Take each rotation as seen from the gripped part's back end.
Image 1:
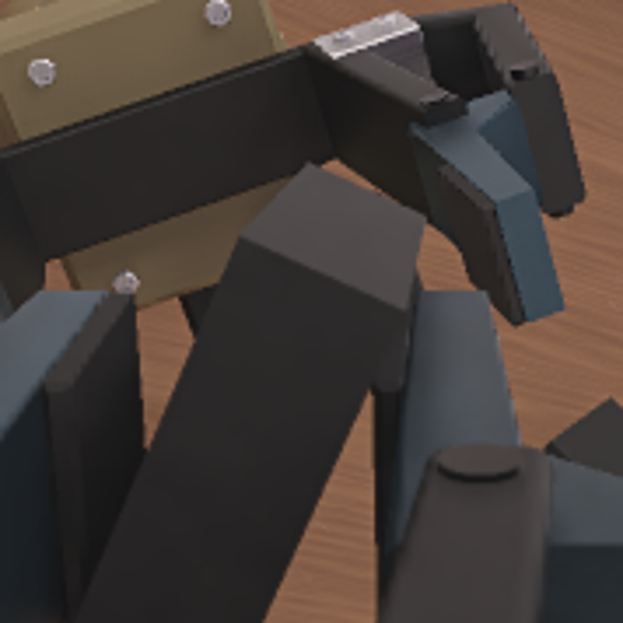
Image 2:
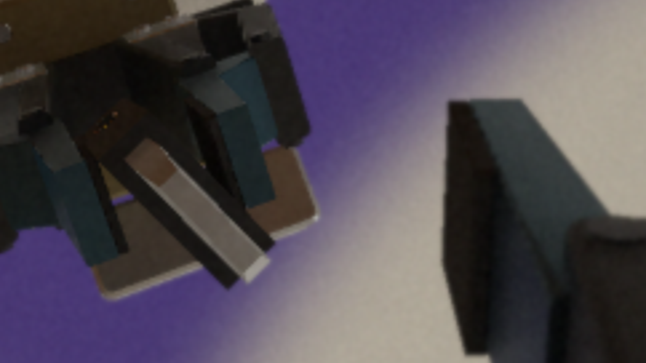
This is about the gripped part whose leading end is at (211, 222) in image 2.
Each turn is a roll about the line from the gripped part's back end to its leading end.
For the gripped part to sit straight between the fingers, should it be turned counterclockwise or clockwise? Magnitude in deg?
25° counterclockwise
